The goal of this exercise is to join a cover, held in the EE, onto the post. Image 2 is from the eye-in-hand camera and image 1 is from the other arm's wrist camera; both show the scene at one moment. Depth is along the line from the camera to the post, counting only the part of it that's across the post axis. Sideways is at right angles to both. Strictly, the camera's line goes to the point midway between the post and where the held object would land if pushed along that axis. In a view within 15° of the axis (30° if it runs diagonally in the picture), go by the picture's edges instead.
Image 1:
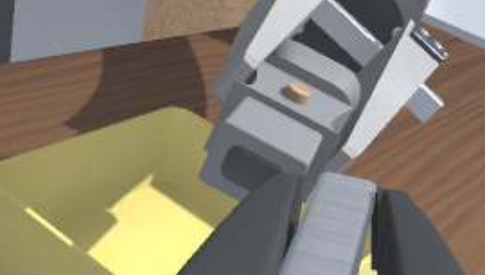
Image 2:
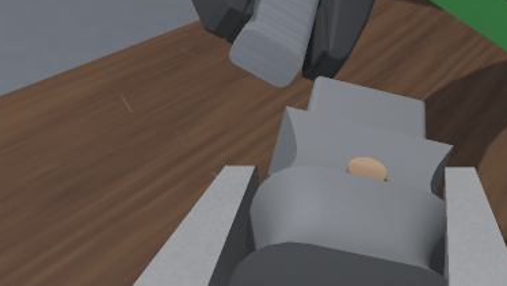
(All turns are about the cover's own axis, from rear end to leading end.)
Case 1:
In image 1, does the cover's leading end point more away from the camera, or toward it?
Toward
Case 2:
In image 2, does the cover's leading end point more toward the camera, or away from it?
Away
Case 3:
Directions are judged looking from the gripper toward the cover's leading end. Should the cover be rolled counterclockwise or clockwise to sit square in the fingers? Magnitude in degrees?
Counterclockwise, 15.8°
